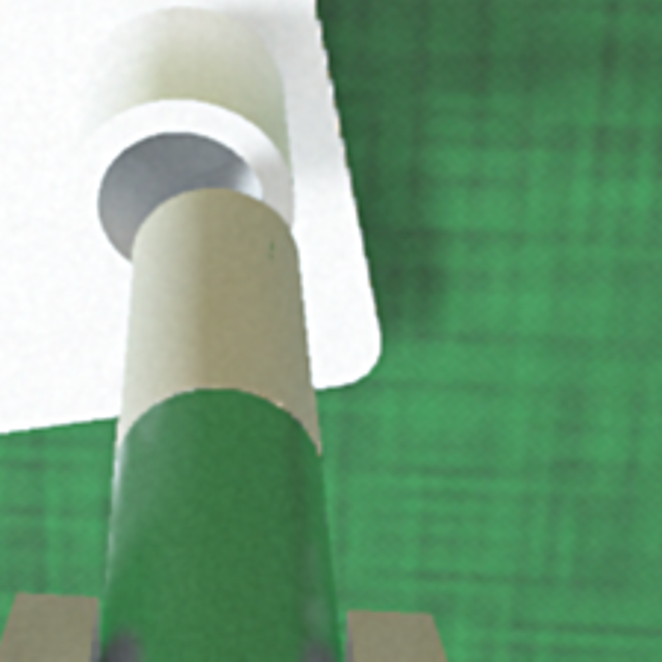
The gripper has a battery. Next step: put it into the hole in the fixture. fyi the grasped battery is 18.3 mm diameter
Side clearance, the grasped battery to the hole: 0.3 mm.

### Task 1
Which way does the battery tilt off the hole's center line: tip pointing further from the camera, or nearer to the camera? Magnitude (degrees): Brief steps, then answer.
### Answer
If it were straight, the battery would be seen about 33° from end-on
It's seen about 33° from end-on
Its tail end leans 33 - 33 = 0°
Answer: 0°

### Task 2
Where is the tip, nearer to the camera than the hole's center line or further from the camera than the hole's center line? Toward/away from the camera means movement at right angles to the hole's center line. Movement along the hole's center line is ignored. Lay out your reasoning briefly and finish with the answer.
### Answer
Tip at [216, 261], hole at [179, 206]
Gap along the axis ≈ 7.7 mm
Pushed straight in, it lands at [215, 223]
Its miss has a component of 15.7 px further from the camera
Scale that way ≈ 7.86 px/mm
Offset = 15.7 / 7.86 = 2.0 mm
Answer: further

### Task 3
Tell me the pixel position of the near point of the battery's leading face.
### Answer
[217, 186]

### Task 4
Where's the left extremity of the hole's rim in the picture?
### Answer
[96, 203]

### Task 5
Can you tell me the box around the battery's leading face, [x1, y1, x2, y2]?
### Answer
[132, 186, 300, 334]

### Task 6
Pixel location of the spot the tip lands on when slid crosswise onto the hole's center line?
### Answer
[178, 244]
